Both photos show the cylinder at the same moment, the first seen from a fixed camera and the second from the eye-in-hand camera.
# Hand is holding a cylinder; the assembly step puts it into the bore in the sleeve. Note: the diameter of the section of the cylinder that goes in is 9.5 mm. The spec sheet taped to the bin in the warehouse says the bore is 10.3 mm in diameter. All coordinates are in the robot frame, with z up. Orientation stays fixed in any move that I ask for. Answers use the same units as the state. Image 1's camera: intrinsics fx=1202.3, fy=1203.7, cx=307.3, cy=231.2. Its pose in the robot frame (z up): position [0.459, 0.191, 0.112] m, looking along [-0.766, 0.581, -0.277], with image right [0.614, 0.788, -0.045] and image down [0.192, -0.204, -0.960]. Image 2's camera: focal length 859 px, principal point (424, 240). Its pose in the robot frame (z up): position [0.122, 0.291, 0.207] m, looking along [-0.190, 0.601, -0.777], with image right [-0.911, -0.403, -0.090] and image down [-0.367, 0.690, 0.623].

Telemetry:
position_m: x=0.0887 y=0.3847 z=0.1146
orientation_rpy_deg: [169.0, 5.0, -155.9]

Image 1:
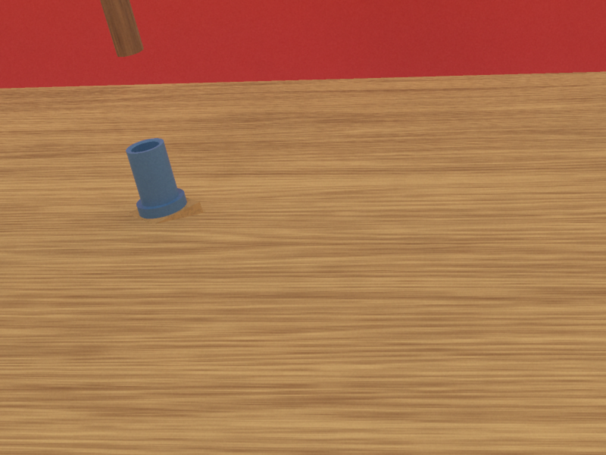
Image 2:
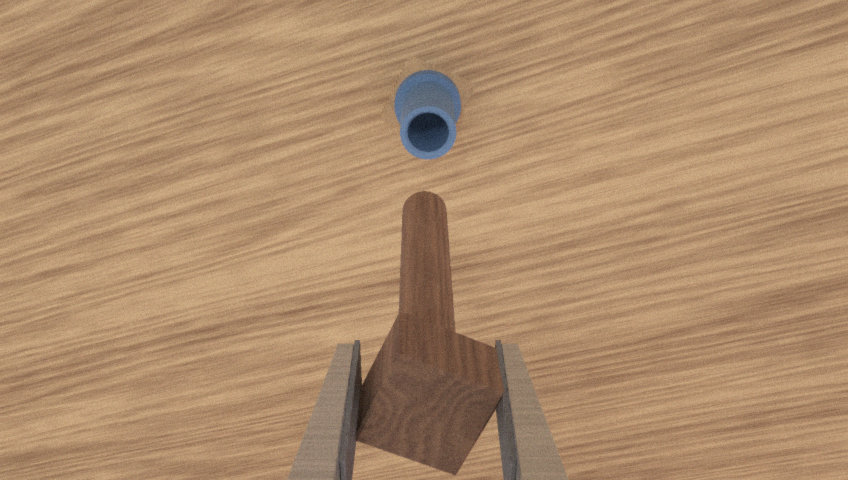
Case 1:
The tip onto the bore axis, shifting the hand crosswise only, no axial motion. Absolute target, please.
x=0.0902 y=0.3792 z=0.1133
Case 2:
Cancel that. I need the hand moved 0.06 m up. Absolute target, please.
x=0.0887 y=0.3847 z=0.1746
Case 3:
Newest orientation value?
[169.0, 5.0, -155.9]
